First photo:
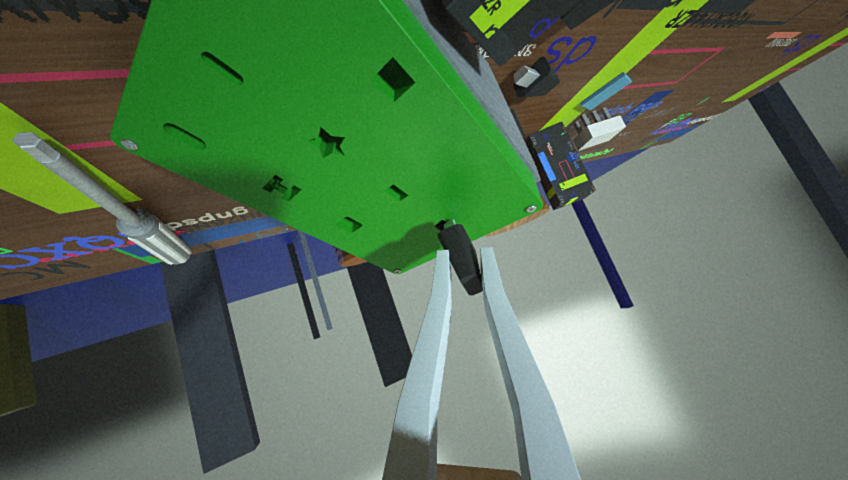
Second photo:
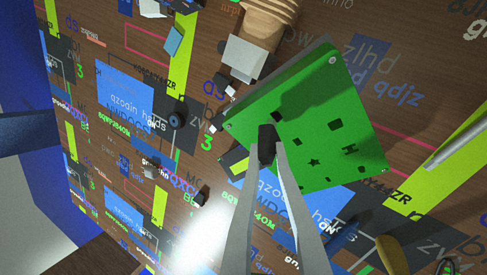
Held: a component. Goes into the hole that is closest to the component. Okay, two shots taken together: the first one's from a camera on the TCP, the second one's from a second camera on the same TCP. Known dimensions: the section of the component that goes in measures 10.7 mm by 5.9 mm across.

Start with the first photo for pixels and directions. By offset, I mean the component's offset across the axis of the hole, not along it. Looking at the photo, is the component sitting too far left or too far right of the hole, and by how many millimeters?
Too far right, 4 mm
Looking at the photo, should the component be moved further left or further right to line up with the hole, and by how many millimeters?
Further left, 4 mm
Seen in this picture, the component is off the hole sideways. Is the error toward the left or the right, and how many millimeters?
Toward the right, 4 mm
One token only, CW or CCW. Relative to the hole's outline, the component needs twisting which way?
CCW
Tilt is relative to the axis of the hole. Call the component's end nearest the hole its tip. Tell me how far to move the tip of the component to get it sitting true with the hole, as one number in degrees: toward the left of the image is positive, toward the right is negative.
-9°
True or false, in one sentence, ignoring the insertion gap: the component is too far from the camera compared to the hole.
False, it is not too far from the camera.
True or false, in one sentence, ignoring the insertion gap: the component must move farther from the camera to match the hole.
True, it must move farther from the camera.
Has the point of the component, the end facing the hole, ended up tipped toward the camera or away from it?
Away from it
